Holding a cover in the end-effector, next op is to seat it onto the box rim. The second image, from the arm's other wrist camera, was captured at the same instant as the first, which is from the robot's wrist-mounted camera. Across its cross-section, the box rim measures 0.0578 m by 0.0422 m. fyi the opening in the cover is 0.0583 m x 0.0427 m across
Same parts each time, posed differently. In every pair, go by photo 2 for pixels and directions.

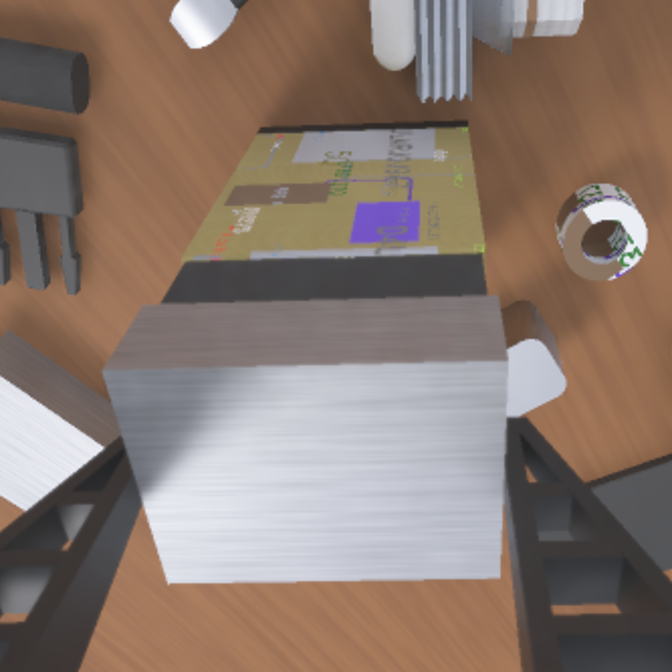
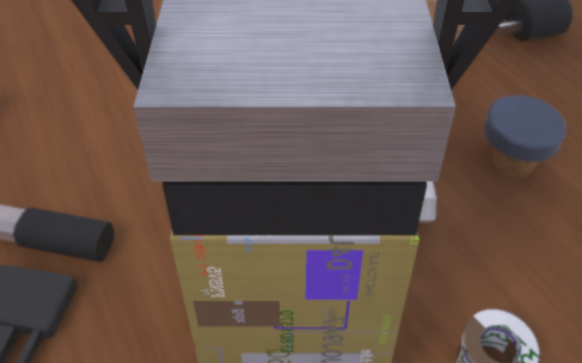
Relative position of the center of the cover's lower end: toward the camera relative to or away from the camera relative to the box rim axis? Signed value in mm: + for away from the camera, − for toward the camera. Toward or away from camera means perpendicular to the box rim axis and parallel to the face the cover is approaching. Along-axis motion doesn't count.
0
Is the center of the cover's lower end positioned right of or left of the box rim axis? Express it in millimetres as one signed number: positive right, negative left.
0
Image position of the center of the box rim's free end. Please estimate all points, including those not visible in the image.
[294, 116]

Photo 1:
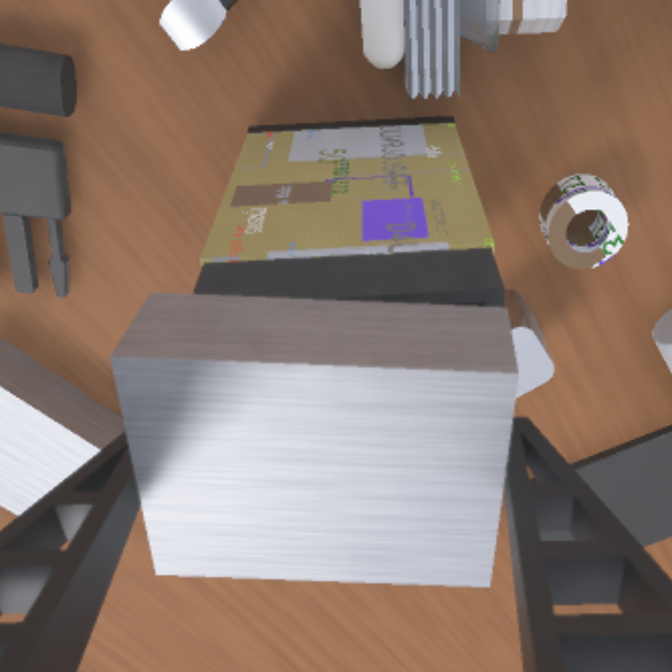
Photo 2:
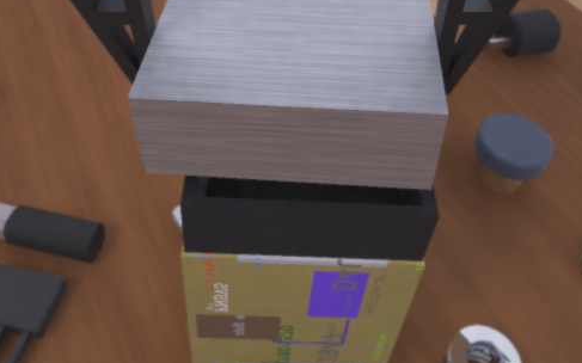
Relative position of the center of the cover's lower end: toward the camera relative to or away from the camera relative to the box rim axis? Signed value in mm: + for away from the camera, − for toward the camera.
2
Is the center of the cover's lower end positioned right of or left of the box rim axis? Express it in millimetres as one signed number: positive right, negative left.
-4
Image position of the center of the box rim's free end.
[309, 140]

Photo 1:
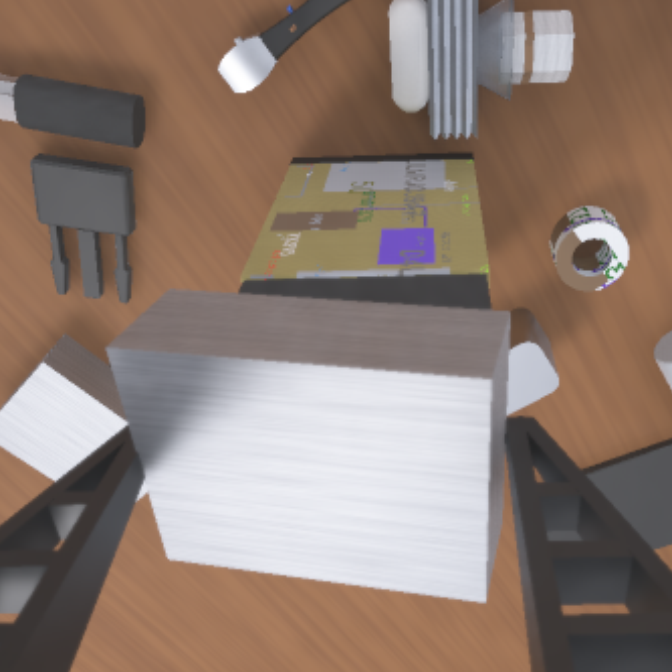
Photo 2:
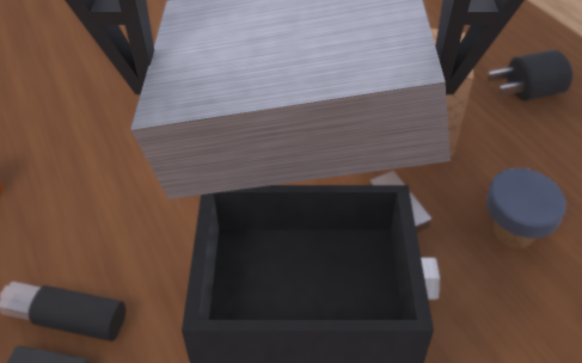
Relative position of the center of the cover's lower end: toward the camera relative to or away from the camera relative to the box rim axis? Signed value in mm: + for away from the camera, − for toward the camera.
18
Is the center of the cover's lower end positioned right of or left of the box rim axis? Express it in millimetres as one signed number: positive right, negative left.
-1
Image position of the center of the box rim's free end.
[306, 250]

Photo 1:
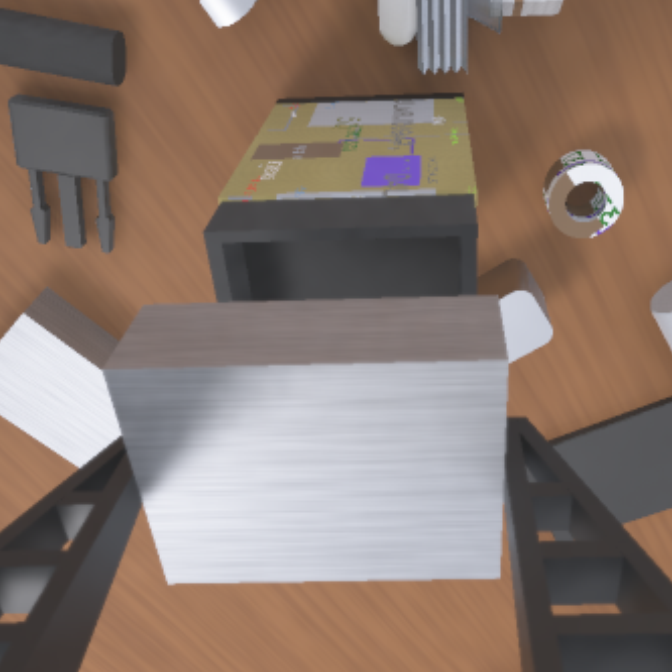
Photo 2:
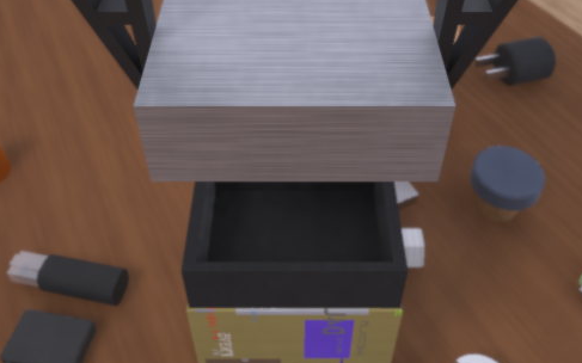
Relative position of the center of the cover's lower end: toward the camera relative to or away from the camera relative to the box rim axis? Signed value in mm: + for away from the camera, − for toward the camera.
0
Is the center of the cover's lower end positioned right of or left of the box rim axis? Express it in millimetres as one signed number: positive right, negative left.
0
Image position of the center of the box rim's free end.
[294, 203]
